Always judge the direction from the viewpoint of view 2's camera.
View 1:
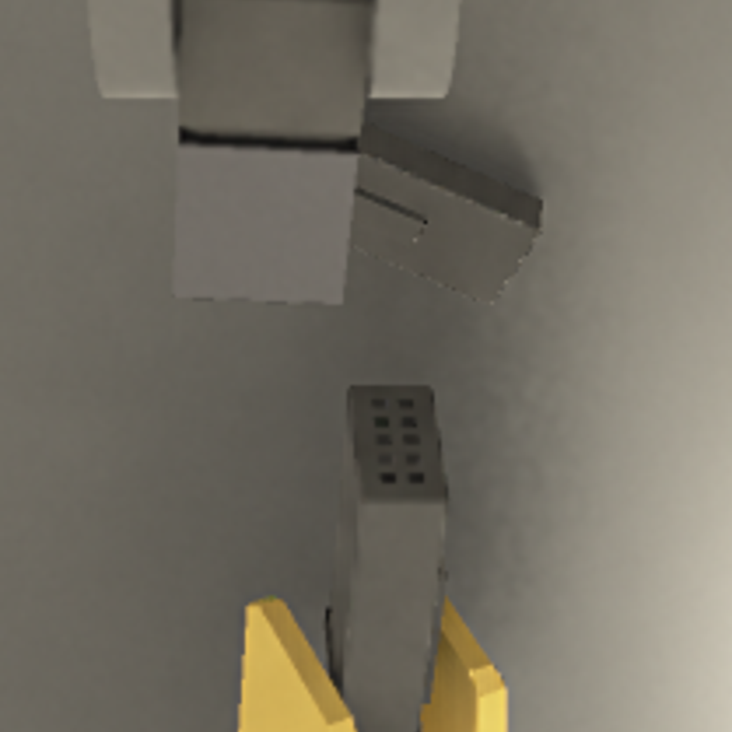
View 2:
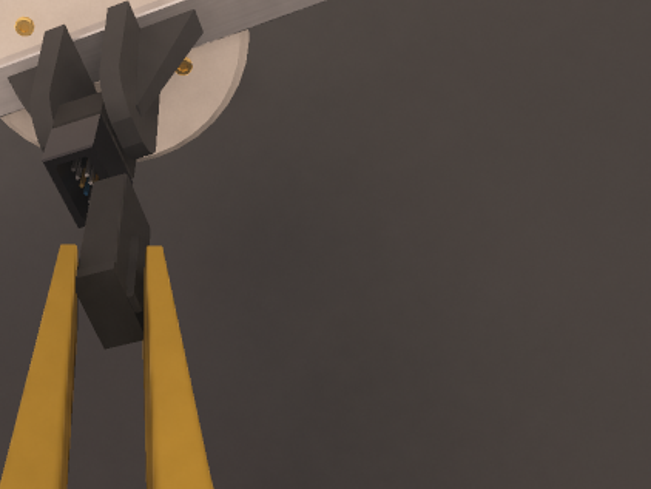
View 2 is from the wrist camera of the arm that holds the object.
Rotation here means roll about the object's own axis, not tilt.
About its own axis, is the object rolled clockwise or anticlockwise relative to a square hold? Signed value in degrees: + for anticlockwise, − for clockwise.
+22
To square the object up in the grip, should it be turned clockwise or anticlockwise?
clockwise
